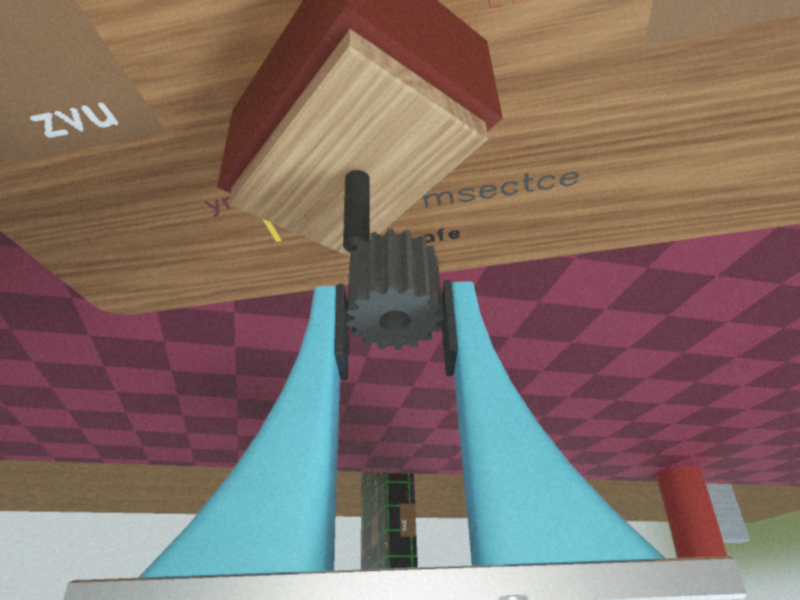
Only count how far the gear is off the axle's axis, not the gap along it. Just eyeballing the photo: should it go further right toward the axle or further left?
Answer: It should go further left.
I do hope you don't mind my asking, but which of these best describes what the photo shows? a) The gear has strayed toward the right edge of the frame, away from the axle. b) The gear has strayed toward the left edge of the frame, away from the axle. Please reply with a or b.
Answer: a
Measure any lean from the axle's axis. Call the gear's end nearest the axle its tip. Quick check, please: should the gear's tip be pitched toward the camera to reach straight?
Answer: Yes
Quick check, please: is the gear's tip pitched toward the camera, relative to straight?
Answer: No
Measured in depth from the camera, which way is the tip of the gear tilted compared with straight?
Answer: Away from the camera
